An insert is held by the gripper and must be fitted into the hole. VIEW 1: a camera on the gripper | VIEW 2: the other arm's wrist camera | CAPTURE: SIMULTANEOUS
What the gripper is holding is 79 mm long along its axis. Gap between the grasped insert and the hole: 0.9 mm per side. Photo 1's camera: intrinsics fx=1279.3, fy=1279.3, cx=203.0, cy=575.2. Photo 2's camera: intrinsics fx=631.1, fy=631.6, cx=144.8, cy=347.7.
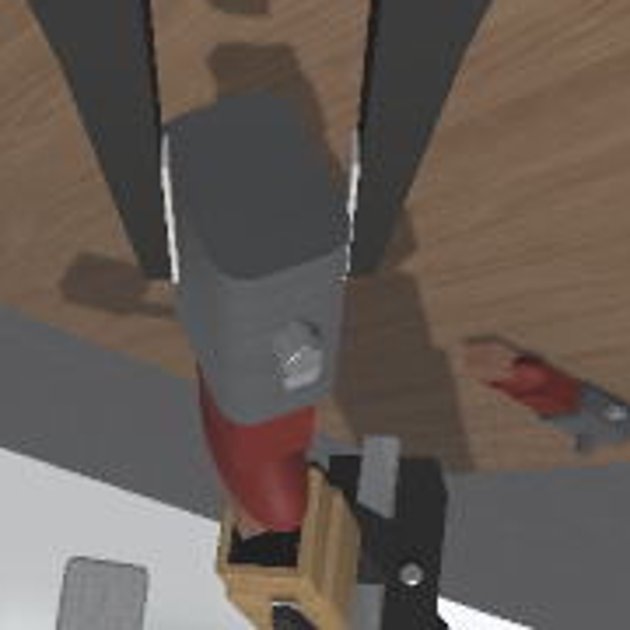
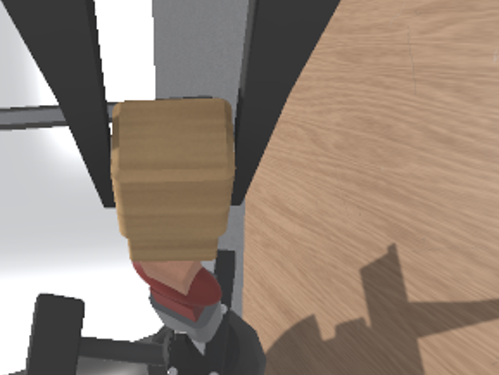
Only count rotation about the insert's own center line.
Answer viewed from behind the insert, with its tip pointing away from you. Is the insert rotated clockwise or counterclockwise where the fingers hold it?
counterclockwise
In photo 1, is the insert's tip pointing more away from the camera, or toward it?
away
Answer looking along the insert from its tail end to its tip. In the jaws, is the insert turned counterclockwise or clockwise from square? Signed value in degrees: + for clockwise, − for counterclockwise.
-21
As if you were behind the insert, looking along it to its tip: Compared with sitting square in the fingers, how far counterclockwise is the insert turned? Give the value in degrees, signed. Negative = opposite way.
21
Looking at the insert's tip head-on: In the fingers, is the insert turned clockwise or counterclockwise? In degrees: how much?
clockwise, 21 degrees
